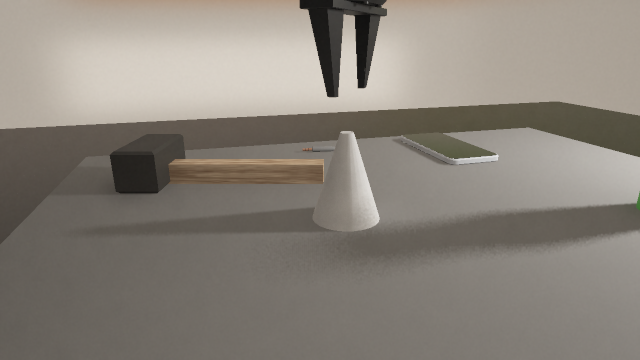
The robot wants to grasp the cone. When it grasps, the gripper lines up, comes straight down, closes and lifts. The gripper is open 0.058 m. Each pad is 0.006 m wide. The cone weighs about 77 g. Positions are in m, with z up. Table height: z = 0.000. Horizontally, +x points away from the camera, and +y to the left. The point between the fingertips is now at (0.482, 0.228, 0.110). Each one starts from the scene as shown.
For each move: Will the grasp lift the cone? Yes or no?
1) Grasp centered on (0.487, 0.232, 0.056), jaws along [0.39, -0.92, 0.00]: Yes
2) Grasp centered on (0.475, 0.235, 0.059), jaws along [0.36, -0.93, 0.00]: No
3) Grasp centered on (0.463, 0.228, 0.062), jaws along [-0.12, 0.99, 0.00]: No
